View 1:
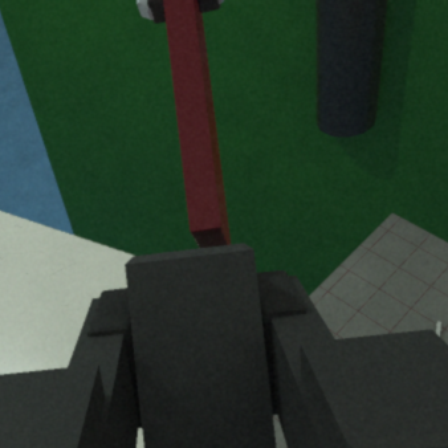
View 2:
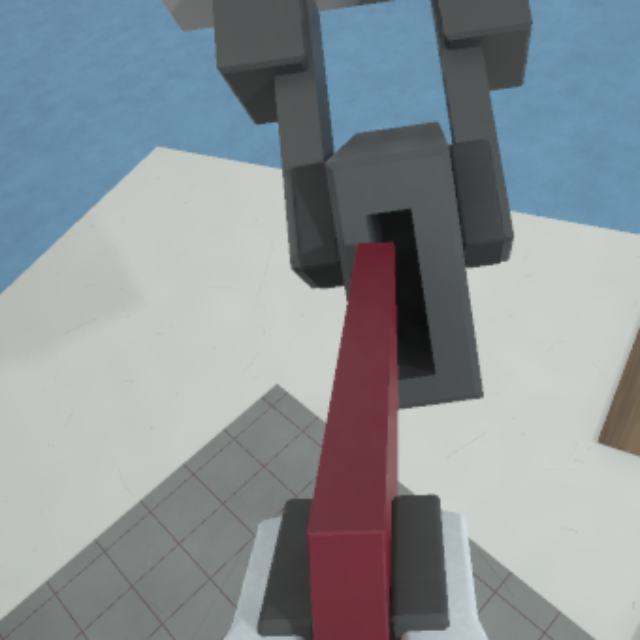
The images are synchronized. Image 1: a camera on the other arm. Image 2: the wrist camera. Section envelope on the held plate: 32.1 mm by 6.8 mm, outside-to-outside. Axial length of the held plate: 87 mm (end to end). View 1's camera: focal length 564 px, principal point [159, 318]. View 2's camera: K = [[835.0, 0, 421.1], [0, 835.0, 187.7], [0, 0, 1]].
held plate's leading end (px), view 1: [213, 247]
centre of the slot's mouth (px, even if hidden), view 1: [195, 265]
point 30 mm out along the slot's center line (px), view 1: [182, 142]
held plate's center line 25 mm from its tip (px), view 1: [202, 150]
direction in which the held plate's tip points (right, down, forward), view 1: [0.10, 0.99, -0.13]
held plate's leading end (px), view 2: [378, 321]
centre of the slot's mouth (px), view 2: [401, 295]
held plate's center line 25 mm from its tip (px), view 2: [374, 380]
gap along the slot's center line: 4.4 mm
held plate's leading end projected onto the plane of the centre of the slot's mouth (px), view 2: [379, 315]
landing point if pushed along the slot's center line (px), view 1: [215, 265]
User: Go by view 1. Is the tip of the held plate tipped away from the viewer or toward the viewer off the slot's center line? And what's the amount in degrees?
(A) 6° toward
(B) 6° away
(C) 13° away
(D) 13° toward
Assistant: A
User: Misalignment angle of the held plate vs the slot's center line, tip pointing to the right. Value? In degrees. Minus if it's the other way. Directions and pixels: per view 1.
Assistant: 0
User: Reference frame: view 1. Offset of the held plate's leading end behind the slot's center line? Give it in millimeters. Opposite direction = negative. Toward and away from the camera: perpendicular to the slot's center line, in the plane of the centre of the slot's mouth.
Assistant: +3.4
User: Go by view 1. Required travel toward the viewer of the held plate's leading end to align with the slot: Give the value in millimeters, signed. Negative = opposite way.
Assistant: +3.4
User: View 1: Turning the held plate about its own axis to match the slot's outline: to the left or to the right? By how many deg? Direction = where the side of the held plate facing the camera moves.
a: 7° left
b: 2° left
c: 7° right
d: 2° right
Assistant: c
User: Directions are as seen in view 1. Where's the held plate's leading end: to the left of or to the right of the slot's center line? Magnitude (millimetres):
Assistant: 4.8 mm right
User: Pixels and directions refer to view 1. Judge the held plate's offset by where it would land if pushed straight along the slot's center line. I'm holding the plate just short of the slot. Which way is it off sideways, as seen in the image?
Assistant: Right.
